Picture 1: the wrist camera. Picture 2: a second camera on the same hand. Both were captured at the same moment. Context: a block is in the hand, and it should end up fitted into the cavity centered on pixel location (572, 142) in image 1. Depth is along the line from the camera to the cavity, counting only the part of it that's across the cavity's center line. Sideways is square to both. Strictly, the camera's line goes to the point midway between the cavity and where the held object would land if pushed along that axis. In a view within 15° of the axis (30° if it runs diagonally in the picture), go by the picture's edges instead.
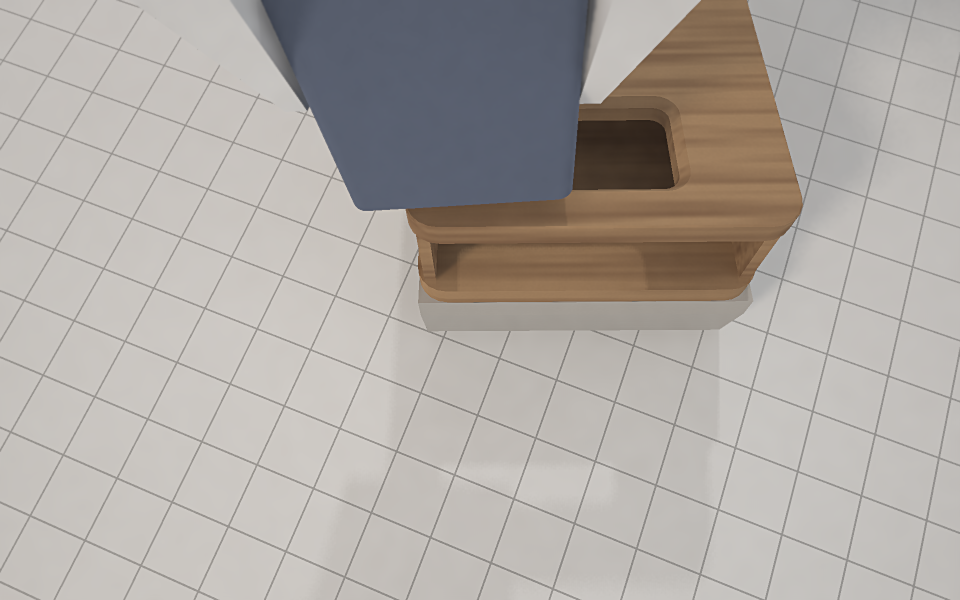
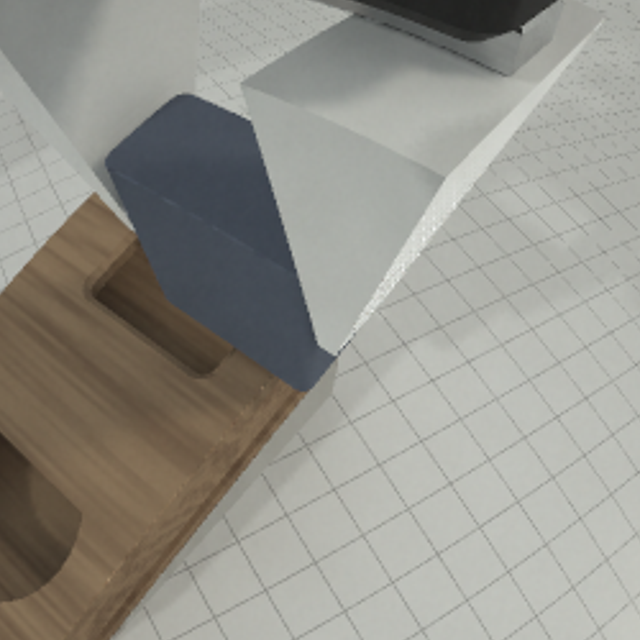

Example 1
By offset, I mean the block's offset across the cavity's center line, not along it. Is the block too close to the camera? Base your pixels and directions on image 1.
Yes.

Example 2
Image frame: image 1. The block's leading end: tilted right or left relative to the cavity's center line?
right

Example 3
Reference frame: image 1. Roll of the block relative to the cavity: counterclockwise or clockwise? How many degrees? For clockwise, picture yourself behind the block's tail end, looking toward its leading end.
counterclockwise, 1 degree

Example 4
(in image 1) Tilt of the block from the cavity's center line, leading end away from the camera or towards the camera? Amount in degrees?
away, 2 degrees
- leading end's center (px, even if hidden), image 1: x=461, y=162
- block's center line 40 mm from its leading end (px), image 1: x=435, y=11
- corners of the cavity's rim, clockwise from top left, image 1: x=468, y=104, x=669, y=101, x=684, y=183, x=467, y=185
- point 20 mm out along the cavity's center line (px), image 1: x=582, y=76
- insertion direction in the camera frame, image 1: [0.02, 0.46, 0.89]
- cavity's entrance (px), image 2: x=168, y=296
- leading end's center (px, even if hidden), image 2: x=258, y=310
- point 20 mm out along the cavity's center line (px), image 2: x=146, y=258
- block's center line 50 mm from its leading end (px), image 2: x=238, y=186
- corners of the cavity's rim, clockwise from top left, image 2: x=139, y=229, x=264, y=307, x=204, y=377, x=83, y=289
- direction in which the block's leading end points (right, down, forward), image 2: [0.04, 0.21, 0.98]
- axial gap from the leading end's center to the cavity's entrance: 4.6 mm
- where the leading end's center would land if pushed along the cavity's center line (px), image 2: x=260, y=318
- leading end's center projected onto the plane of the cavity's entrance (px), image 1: x=462, y=175

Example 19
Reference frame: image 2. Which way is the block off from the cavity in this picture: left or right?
right
